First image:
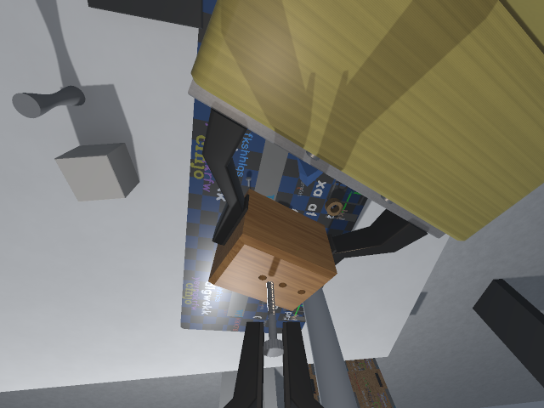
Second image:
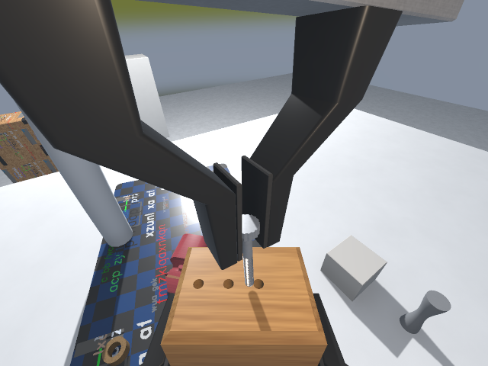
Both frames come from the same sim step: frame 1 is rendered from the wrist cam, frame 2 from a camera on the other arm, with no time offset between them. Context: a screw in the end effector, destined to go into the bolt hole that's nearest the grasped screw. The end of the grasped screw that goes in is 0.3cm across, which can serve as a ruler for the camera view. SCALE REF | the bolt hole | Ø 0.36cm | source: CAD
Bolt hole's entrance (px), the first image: (262, 277)
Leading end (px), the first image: (270, 283)
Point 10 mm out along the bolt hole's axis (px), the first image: (261, 299)
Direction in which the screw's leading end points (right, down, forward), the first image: [-0.05, -0.59, 0.80]
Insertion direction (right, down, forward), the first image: [0.00, -0.59, 0.81]
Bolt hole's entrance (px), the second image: (258, 283)
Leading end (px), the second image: (249, 282)
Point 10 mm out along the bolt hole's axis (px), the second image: (259, 264)
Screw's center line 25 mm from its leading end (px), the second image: (246, 228)
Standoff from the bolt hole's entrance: 2.1 mm
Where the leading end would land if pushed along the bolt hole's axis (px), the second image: (249, 286)
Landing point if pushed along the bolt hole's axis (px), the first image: (270, 278)
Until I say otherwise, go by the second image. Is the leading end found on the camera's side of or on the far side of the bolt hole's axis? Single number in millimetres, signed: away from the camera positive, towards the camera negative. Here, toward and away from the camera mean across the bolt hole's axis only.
-1.1
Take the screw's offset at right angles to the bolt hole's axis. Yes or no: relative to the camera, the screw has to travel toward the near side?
No
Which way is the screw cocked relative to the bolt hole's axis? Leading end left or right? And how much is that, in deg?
Right, 3 deg
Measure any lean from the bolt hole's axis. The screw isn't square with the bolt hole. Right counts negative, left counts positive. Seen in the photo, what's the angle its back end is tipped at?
3°
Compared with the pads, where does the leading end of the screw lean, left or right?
Right
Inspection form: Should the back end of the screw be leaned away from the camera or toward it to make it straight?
The back end should be leaned 2° away from the camera.
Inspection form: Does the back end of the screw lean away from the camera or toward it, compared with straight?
The back end leans 2° toward the camera.
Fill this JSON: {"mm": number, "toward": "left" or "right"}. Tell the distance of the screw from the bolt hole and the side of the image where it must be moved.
{"mm": 3.0, "toward": "right"}
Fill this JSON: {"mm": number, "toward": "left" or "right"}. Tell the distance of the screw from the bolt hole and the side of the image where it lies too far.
{"mm": 3.0, "toward": "left"}
